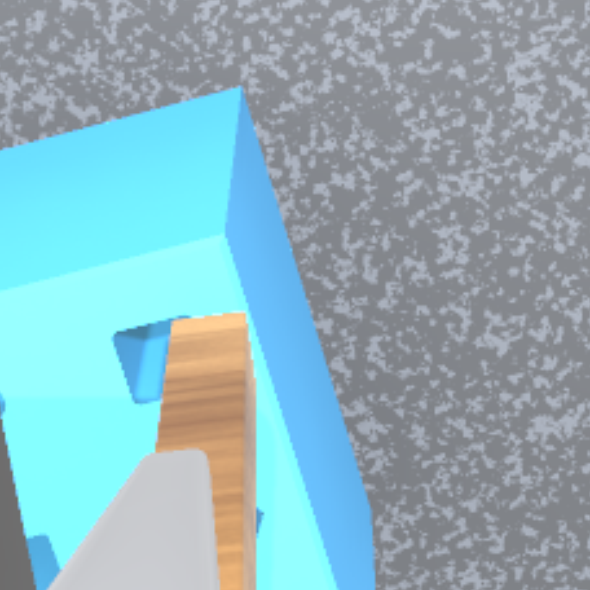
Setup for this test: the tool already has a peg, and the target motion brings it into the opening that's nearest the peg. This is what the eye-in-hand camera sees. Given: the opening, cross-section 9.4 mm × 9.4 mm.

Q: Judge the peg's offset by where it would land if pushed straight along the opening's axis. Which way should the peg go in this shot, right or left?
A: It should go left.
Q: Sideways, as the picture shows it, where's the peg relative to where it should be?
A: Too far right
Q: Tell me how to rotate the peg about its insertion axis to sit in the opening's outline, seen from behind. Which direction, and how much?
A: Counterclockwise, 8 degrees
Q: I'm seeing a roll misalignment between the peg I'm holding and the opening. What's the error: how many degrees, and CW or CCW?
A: 8° CW
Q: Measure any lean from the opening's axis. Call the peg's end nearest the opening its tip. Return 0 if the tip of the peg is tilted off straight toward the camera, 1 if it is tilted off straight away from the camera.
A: 1
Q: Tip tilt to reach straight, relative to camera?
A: 7° toward the camera.
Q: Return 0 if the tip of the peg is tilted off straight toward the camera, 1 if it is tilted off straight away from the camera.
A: 1
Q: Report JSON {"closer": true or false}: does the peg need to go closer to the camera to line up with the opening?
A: {"closer": false}
